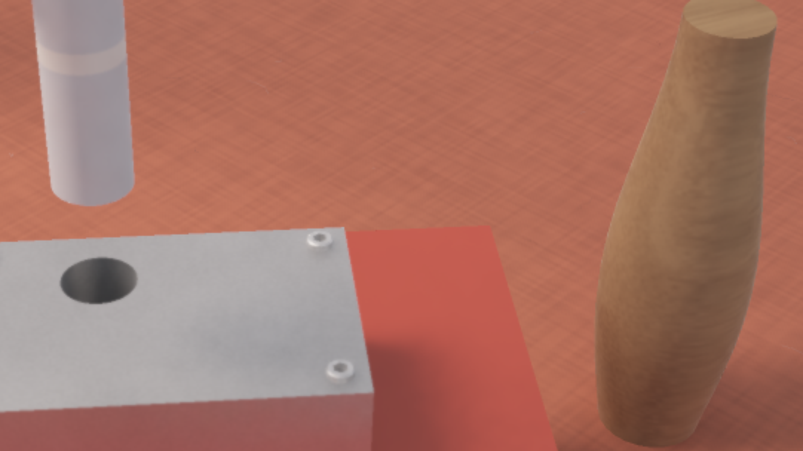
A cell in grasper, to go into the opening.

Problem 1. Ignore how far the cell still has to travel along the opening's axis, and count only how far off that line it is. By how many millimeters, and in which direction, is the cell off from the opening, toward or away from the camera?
18.0 mm toward the camera
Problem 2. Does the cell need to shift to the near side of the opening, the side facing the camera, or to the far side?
far
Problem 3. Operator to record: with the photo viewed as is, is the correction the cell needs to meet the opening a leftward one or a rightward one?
Leftward
